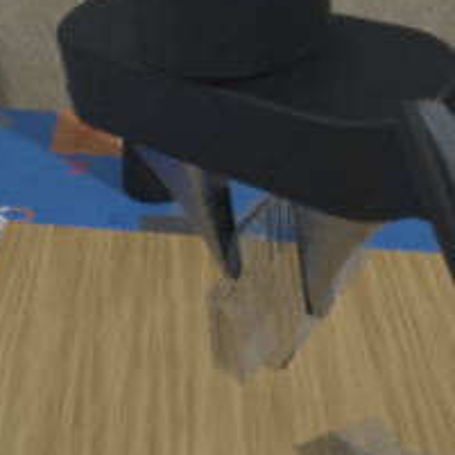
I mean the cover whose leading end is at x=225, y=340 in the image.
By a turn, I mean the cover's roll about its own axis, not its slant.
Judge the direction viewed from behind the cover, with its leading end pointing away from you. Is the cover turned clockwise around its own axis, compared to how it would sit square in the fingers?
No
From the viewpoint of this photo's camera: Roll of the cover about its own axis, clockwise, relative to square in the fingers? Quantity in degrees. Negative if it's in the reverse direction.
5.4
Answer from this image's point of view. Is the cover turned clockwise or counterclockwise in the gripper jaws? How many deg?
Clockwise, 5.4 deg
